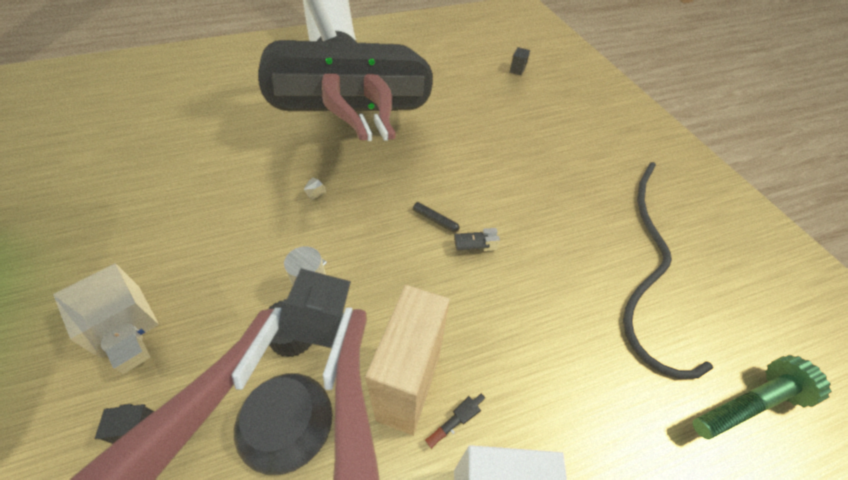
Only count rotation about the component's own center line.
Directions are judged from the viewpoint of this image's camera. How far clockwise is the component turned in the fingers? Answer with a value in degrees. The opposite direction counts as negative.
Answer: 19

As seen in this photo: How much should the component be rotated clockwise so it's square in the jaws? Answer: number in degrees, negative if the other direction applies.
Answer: -19

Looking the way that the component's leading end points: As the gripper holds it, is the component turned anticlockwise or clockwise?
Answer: clockwise
